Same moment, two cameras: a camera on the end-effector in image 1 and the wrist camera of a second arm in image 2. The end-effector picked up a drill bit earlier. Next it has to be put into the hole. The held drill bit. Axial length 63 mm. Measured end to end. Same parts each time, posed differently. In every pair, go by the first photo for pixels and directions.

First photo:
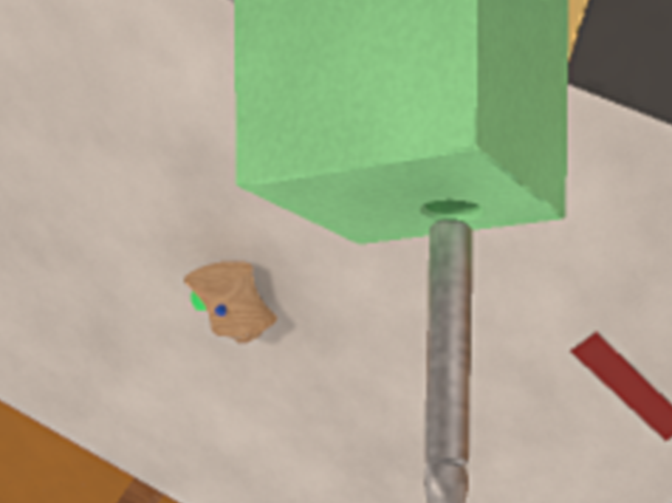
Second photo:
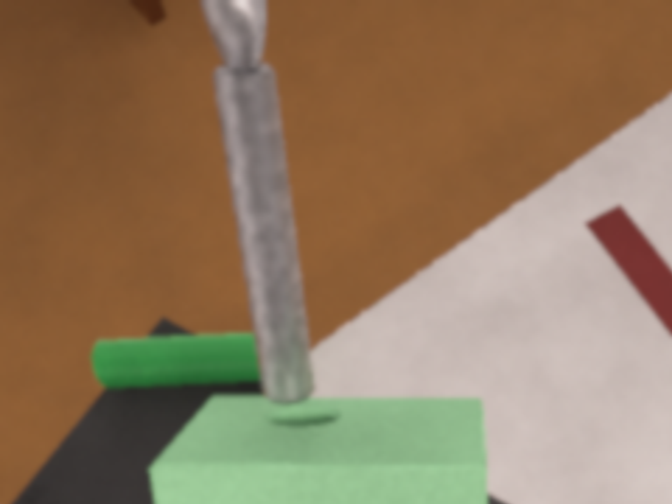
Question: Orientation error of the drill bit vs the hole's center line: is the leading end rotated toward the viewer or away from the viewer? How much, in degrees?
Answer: 7 degrees away
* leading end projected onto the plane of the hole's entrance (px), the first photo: (451, 205)
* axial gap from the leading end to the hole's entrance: 2.4 mm

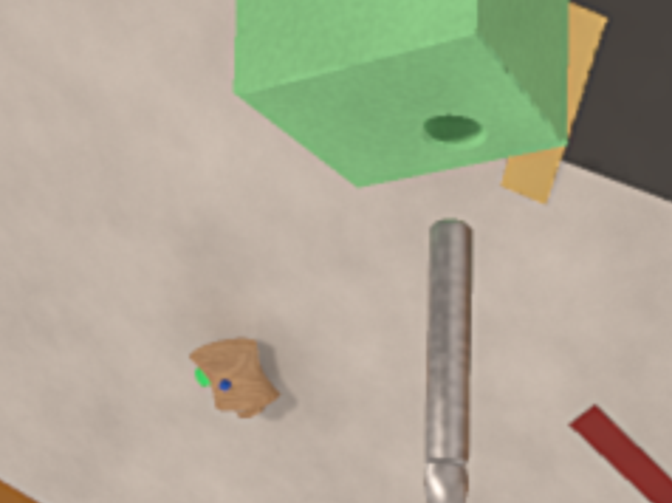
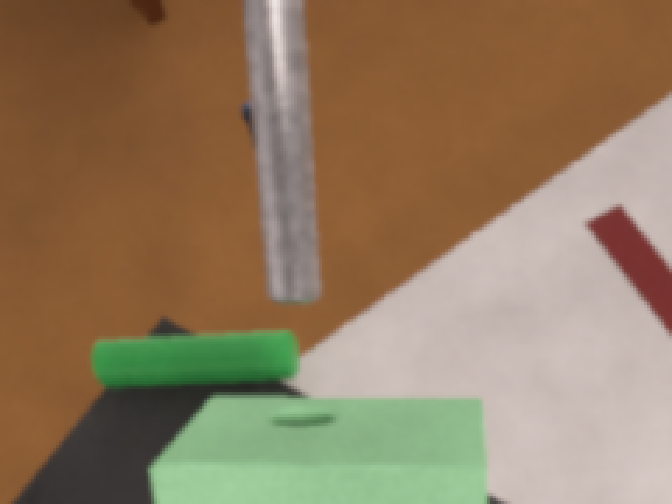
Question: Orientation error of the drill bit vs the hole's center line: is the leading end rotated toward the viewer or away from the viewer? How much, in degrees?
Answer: 0 degrees
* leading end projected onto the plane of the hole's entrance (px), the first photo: (453, 133)
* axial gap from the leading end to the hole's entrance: 11.2 mm

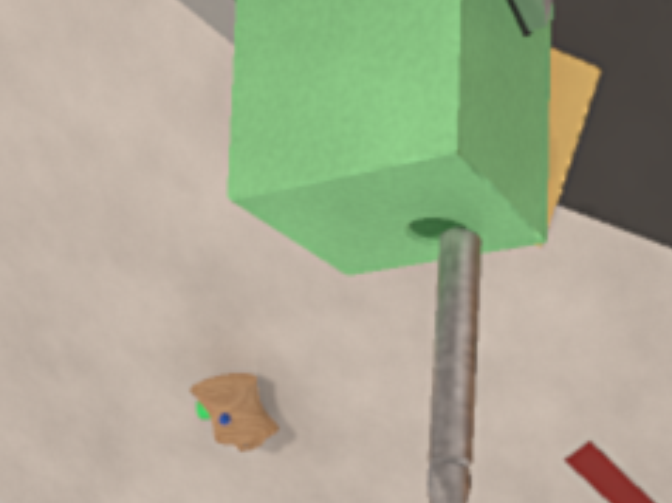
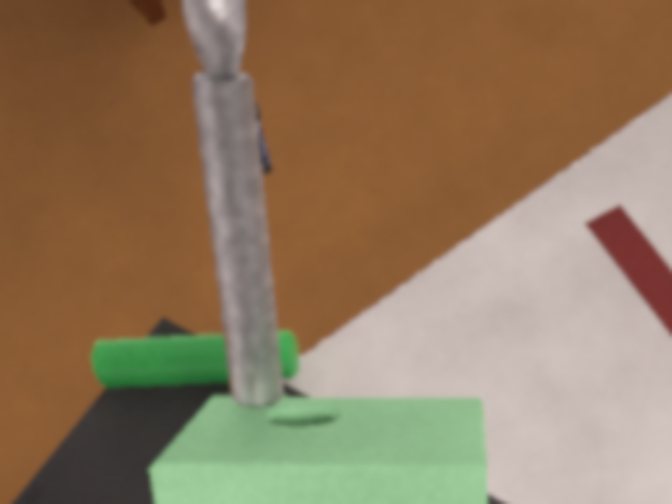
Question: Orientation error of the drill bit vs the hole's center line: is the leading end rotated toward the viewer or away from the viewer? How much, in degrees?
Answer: 3 degrees away
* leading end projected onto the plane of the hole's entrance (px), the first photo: (461, 221)
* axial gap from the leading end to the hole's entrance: 1.8 mm

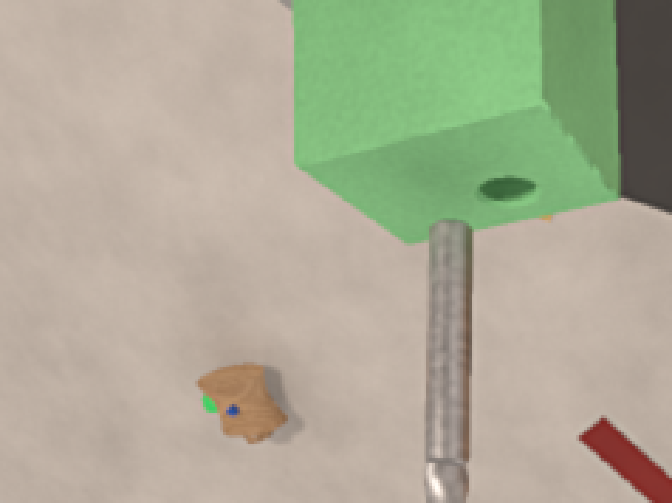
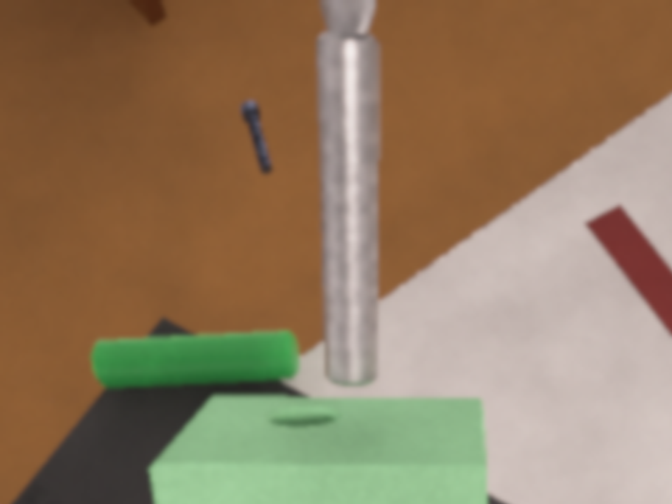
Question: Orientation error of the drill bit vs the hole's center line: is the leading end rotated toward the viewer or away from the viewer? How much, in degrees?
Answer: 0 degrees
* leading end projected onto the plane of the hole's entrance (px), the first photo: (450, 189)
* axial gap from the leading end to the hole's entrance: 4.5 mm

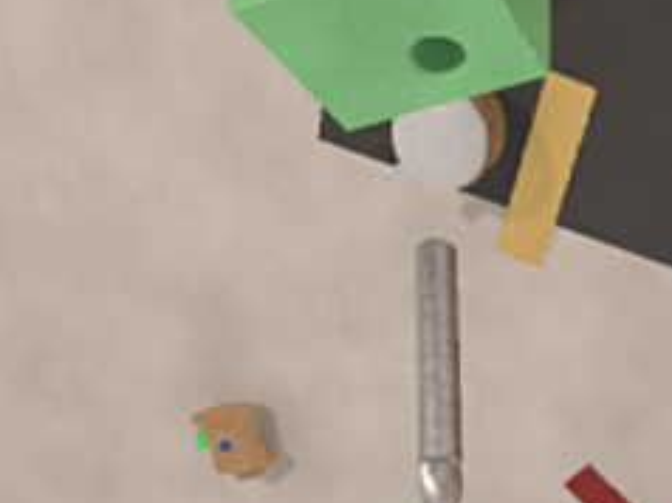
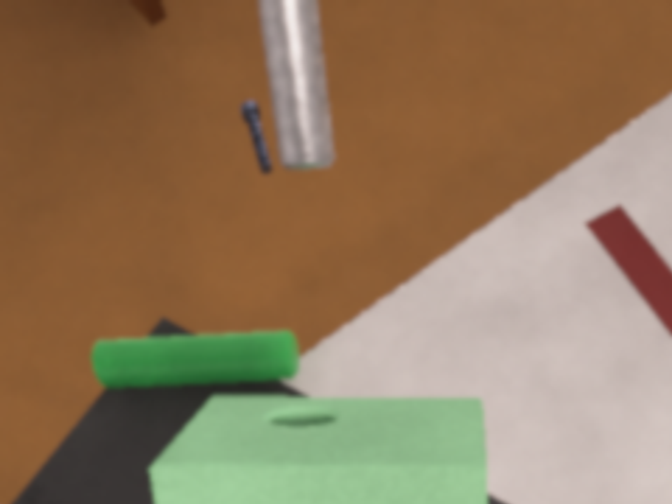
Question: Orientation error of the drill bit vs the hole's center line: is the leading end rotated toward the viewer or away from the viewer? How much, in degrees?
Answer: 3 degrees away
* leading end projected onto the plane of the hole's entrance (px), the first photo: (441, 81)
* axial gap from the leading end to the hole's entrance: 22.5 mm

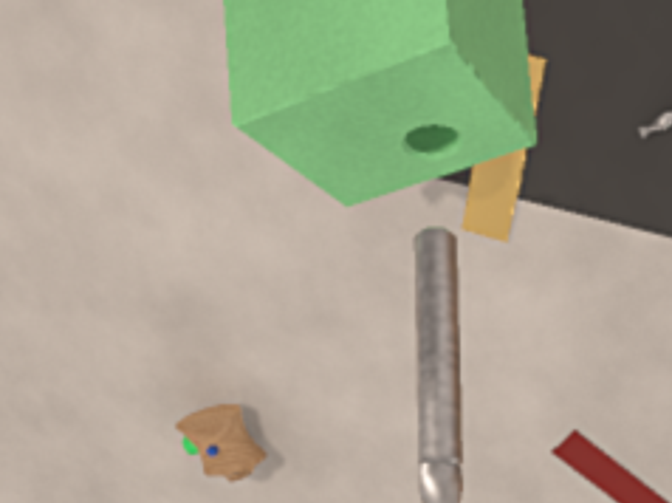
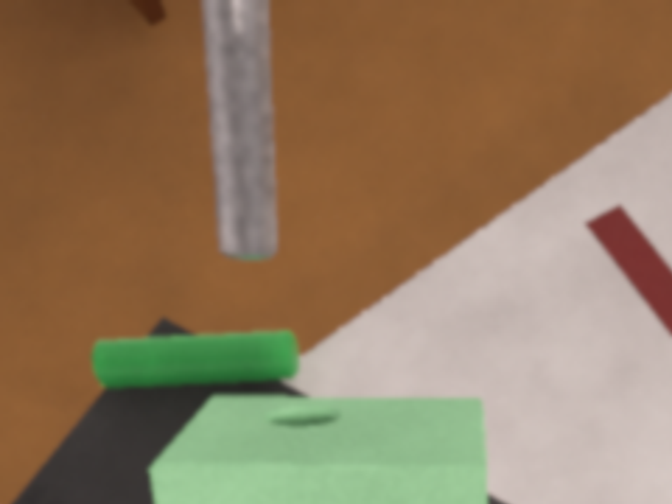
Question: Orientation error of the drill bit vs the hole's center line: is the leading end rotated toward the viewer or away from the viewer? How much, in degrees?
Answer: 1 degree away
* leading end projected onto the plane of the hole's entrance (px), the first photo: (424, 109)
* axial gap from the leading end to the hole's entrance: 16.0 mm
